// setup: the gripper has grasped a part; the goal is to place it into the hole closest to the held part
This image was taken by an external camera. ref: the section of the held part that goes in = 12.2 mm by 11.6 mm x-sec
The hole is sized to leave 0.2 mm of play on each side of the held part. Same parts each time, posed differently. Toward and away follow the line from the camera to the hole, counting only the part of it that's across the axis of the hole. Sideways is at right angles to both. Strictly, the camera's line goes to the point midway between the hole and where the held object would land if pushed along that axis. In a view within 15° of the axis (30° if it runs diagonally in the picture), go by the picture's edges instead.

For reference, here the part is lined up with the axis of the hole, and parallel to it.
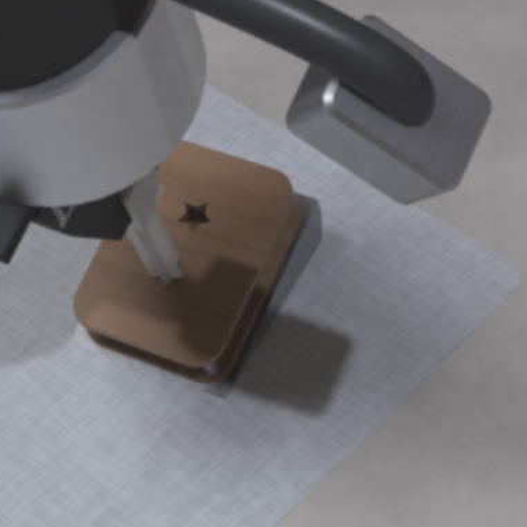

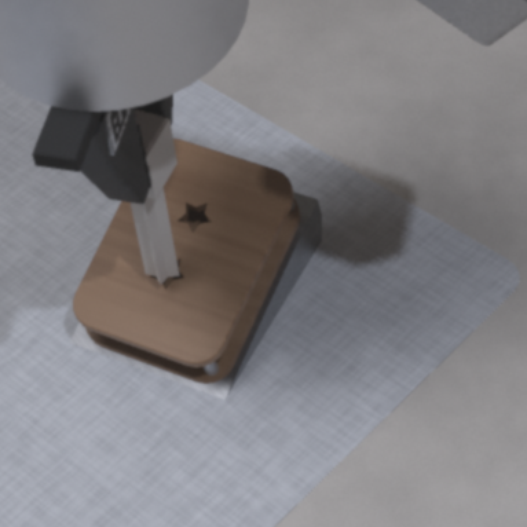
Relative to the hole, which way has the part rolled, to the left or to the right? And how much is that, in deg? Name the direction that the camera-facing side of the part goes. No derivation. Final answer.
right, 1 degree
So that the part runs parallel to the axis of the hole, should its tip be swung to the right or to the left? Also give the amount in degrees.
right, 10 degrees
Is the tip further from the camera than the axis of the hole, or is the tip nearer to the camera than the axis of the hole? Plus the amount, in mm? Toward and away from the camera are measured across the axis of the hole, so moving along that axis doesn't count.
nearer, 1.0 mm
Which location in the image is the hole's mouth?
(167, 271)
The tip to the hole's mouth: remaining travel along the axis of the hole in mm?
4.2 mm
